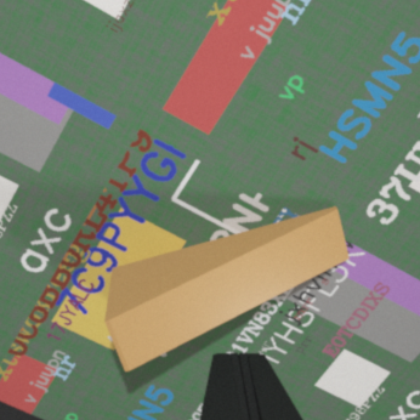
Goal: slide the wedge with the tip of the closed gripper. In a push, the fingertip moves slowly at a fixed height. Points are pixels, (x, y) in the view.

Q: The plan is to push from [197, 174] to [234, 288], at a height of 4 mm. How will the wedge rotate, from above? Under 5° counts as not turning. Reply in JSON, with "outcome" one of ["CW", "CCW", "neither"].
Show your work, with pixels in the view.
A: In the view, it goes mostly down.
The center of mass is at [199, 286]. Projected to the push's height, it's at [198, 274].
The push's line passes right of the center of mass.
Pushing down, right of the center of mass, turns it clockwise.
Answer: {"outcome": "CW"}
